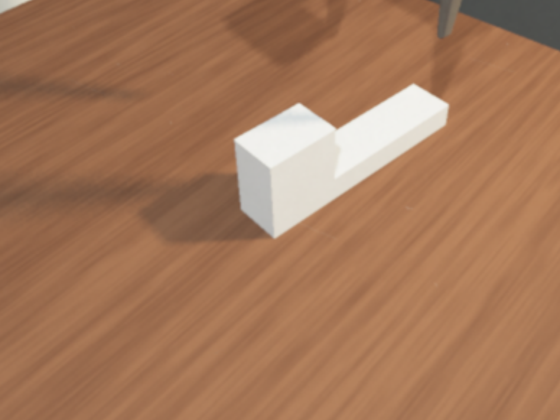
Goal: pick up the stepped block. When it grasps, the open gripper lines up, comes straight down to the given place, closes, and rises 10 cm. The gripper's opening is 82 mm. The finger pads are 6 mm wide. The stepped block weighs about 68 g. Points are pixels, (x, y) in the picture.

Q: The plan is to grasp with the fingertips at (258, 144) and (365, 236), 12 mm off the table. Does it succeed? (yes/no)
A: yes
